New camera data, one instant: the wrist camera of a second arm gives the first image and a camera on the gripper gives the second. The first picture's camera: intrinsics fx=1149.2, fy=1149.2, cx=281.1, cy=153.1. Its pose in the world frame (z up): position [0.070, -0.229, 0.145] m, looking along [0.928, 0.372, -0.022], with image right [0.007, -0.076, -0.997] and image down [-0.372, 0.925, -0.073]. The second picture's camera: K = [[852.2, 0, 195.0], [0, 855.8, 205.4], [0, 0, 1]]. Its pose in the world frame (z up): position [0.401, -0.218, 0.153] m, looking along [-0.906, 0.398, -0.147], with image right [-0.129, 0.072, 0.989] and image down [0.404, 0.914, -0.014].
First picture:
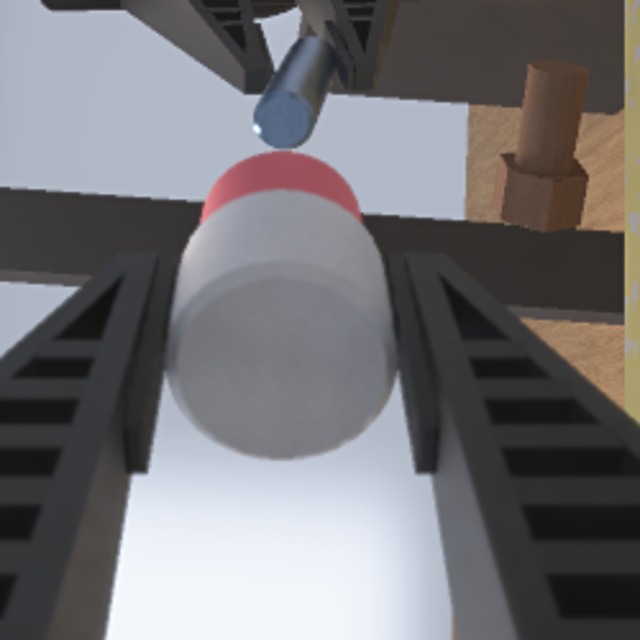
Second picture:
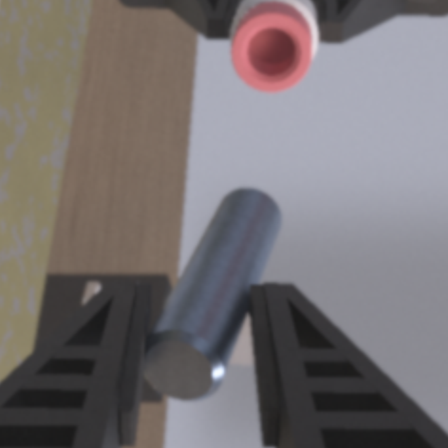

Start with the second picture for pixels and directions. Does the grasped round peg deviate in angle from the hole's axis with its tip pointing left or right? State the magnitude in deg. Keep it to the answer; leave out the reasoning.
Right, 8°
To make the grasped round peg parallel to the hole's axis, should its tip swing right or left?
Left
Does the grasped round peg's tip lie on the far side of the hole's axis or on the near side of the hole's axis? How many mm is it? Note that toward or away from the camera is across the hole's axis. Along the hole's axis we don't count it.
Far side, 11.8 mm
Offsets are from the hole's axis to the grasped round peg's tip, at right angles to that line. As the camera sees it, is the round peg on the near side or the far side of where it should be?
the far side
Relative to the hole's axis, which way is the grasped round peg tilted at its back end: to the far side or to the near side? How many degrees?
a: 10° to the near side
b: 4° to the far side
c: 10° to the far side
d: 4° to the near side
b
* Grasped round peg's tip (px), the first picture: [283, 121]
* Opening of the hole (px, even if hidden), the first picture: [281, 223]
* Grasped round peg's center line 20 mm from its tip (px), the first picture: [297, 92]
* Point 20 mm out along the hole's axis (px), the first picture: [281, 161]
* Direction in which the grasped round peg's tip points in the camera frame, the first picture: [-0.14, 0.32, -0.94]
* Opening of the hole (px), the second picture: [271, 53]
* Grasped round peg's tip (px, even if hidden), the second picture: [250, 214]
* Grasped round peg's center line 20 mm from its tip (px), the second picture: [223, 273]
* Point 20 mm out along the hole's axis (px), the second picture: [267, 75]
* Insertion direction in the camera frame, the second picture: [0.12, -0.40, 0.91]
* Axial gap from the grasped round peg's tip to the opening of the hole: 67.9 mm
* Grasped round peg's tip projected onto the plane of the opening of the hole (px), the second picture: [268, 100]
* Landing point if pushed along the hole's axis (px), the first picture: [283, 308]
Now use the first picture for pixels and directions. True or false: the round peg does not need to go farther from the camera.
True
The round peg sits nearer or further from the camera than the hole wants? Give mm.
Further, 11.8 mm.
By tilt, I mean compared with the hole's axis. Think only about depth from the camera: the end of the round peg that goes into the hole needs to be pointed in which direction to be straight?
Away from the camera
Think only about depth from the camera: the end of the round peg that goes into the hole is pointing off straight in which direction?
Toward the camera
